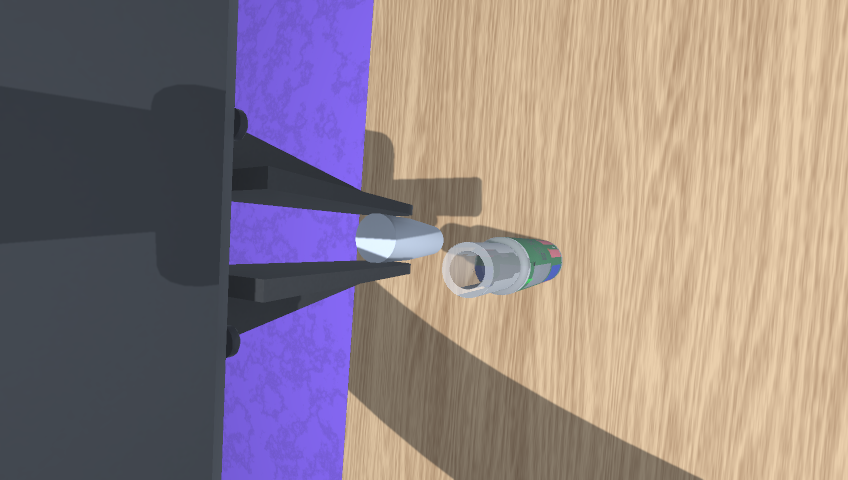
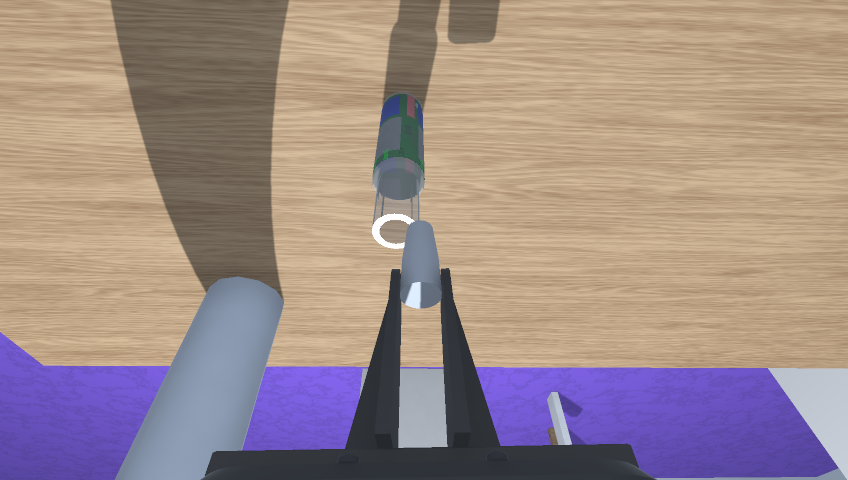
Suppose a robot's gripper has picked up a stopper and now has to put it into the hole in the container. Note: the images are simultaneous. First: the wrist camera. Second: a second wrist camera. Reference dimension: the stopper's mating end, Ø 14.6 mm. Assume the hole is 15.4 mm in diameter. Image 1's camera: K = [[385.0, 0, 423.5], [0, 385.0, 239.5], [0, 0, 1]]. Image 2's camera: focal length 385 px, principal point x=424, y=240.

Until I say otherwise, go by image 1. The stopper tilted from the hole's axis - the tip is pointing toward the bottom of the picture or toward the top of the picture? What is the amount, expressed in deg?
0°

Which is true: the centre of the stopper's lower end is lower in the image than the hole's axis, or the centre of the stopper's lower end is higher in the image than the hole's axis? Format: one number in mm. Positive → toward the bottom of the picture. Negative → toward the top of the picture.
-12.3

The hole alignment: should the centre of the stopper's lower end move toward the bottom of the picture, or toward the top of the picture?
down

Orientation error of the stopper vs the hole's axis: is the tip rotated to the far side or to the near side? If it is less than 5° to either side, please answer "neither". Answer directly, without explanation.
neither

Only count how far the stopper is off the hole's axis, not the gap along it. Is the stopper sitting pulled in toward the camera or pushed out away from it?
Pushed out away from the camera, 10.0 mm.

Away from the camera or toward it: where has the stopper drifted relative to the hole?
Away from it

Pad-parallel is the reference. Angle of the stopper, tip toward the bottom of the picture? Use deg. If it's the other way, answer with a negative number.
0
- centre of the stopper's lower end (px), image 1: x=430, y=240
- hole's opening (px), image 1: x=467, y=270
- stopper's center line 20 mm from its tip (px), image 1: x=402, y=239
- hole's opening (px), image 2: x=395, y=232
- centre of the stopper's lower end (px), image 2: x=420, y=229
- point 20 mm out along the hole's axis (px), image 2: x=394, y=263
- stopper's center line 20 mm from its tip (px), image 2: x=420, y=264
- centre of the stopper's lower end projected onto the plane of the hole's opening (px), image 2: x=419, y=213
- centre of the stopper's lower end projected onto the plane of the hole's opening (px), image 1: x=443, y=240

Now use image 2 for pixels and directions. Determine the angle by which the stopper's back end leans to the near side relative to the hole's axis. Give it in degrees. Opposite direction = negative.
0

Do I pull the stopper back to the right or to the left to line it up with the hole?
left

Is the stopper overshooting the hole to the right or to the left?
right
